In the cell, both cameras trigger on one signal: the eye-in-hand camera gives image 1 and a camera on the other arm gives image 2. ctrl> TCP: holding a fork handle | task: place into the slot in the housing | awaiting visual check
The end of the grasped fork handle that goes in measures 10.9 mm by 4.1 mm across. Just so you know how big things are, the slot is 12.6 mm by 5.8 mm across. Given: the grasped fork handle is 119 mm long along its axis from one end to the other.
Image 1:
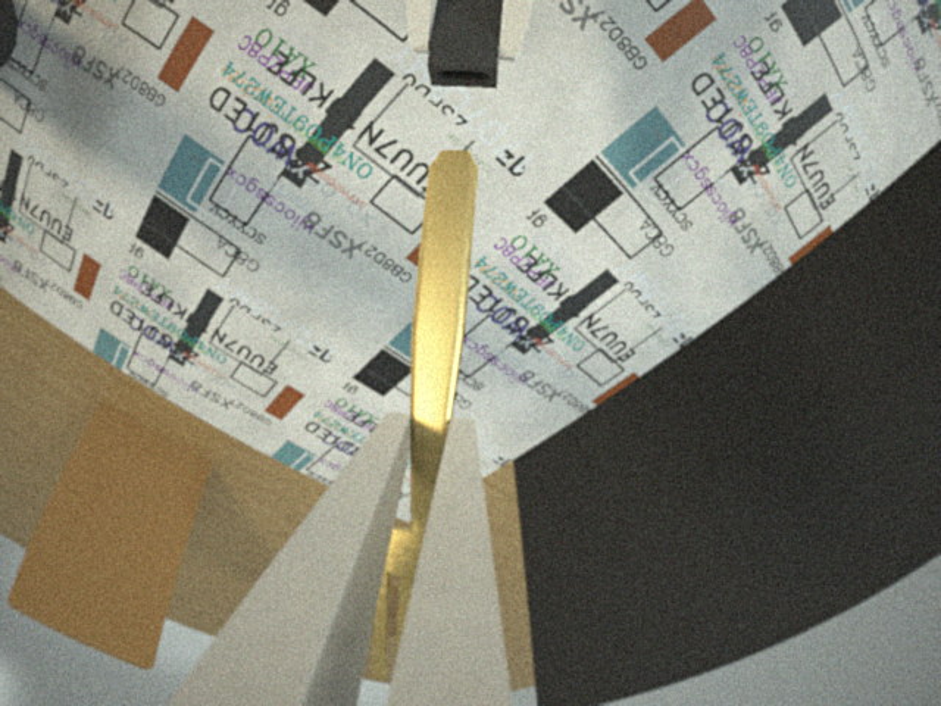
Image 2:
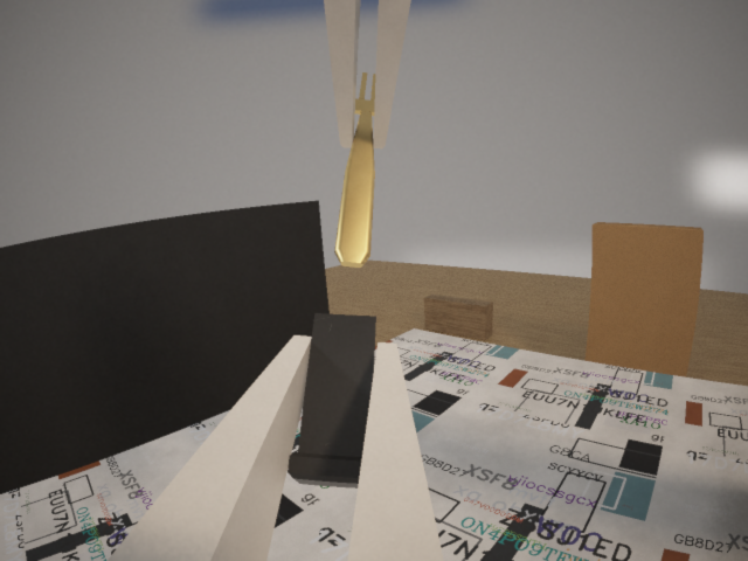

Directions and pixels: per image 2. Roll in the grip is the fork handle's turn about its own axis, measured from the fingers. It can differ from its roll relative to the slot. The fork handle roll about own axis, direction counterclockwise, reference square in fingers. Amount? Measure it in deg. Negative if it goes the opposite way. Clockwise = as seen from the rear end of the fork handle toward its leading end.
7
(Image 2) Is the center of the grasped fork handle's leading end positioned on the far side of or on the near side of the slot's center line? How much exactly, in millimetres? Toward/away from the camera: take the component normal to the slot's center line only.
0.0 mm
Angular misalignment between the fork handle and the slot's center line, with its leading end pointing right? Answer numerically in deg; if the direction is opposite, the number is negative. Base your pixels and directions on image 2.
0
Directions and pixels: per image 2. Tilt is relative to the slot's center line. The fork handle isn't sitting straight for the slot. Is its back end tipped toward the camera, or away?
Toward
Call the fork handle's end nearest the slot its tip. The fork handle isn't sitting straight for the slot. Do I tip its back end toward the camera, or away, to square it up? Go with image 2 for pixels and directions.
Away
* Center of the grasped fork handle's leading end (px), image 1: (455, 152)
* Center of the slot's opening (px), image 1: (463, 77)
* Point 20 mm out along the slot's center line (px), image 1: (455, 152)
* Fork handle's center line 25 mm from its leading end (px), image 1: (444, 260)
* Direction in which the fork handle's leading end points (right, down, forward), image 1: [0.08, -0.99, 0.07]
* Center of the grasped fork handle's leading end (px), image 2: (351, 264)
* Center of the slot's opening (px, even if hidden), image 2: (346, 323)
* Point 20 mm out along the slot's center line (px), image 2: (351, 264)
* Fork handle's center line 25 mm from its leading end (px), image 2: (357, 203)
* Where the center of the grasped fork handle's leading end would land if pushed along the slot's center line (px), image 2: (346, 323)
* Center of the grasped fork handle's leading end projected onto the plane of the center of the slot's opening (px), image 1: (462, 77)
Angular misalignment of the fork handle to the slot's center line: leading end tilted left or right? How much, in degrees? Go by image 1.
0°
